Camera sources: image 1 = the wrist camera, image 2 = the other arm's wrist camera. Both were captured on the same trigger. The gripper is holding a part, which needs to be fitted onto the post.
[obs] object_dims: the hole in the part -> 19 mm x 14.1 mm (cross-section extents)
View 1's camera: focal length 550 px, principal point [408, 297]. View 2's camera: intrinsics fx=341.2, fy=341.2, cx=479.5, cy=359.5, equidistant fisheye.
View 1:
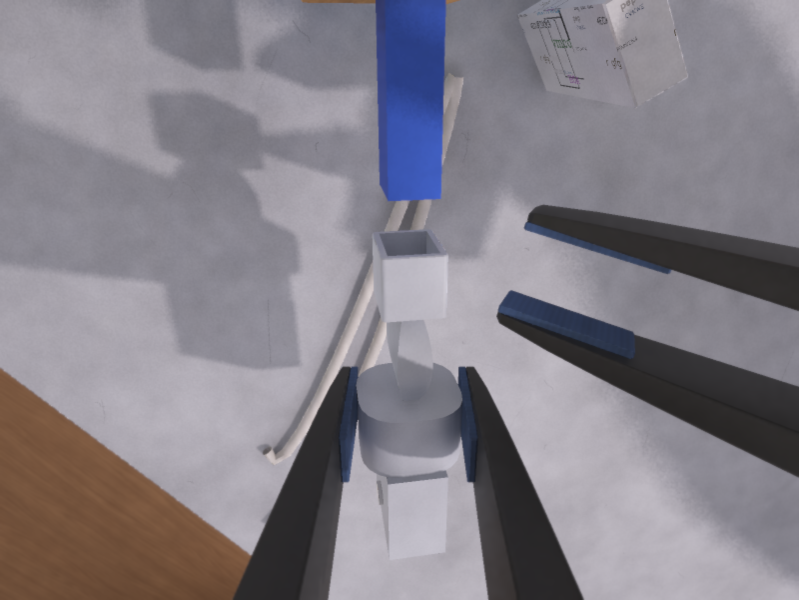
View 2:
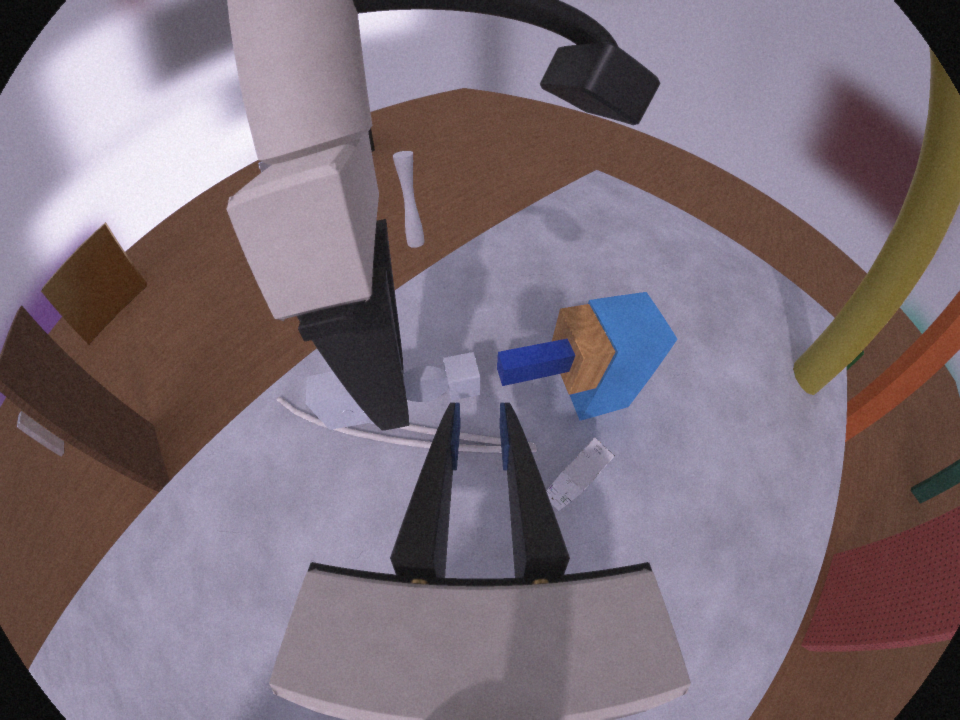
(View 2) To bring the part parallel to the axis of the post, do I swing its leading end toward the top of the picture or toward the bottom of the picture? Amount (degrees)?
0 deg
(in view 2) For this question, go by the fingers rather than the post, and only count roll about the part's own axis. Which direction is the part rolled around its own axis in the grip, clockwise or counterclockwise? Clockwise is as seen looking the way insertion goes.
Clockwise
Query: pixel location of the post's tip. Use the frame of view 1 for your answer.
[408, 191]
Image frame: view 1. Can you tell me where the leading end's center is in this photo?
[408, 242]
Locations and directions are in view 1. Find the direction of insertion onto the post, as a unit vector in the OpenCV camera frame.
[0.00, -0.91, -0.42]
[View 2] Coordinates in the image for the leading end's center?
[477, 373]
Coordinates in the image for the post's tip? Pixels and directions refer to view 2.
[500, 369]
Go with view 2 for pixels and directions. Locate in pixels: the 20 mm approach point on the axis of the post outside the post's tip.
[467, 375]
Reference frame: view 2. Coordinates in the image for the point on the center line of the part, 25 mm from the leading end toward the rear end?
[436, 381]
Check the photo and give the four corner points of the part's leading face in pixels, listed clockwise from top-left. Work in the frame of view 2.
[473, 350], [480, 376], [480, 395], [474, 371]
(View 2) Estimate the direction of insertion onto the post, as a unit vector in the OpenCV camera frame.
[0.97, -0.19, 0.13]
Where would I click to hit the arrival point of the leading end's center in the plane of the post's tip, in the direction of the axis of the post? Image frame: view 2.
[500, 369]
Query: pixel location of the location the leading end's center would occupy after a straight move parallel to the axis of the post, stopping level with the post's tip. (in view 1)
[408, 191]
